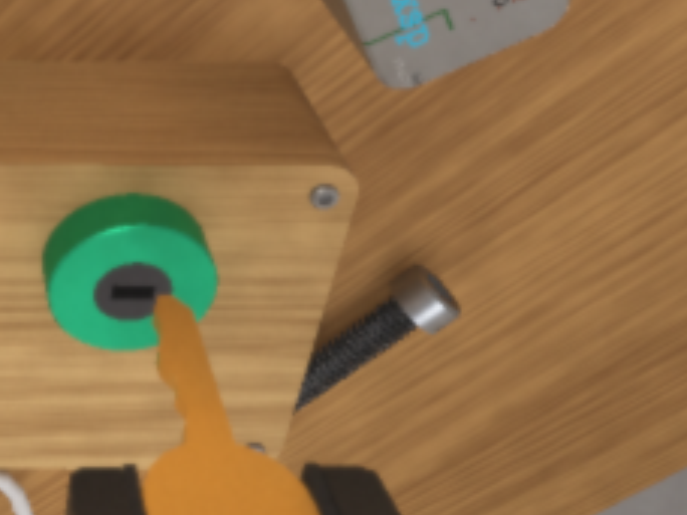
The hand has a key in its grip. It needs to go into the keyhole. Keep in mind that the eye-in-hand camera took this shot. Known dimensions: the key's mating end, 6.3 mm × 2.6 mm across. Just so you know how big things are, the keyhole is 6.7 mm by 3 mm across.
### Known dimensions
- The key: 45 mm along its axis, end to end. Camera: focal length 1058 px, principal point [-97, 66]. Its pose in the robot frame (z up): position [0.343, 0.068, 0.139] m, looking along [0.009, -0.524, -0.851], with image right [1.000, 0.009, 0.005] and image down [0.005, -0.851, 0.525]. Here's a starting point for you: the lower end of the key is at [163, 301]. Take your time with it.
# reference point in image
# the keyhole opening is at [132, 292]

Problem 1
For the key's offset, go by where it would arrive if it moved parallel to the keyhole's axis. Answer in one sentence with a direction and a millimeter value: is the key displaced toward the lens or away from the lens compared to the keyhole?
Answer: It is displaced 9.1 mm toward the lens.
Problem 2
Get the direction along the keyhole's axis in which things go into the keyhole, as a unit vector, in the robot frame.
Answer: [0.00, 0.00, -1.00]
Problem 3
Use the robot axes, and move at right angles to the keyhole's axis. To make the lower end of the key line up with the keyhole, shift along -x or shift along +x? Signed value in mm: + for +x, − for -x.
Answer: -0.9
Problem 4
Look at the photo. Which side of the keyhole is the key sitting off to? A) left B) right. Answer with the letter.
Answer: B
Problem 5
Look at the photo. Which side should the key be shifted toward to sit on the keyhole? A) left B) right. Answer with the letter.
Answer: A
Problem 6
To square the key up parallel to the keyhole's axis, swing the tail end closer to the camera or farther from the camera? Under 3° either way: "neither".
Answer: neither
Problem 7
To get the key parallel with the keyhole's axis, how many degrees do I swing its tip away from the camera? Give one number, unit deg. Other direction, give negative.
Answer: 0
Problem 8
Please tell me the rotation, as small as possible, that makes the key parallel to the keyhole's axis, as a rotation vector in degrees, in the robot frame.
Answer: [0, 0, 0]
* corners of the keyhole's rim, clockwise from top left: [112, 285], [155, 285], [153, 299], [110, 299]
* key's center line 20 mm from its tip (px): [197, 415]
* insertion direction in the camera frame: [0.00, -0.52, 0.85]
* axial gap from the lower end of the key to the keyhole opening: 12.2 mm
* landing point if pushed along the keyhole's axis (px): [146, 244]
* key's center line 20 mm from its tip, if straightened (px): [198, 416]
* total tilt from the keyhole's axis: 0°
